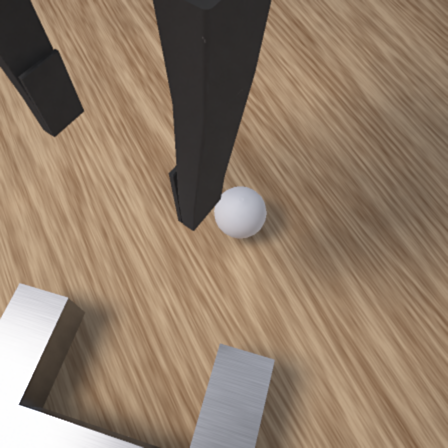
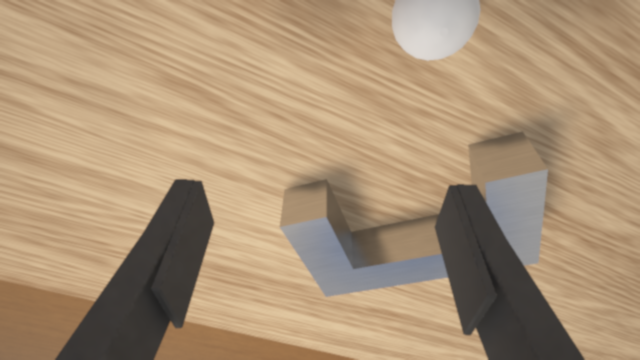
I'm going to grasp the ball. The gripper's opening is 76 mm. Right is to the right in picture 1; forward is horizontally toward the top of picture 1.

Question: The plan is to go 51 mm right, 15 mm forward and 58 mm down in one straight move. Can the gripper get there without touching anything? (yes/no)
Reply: yes
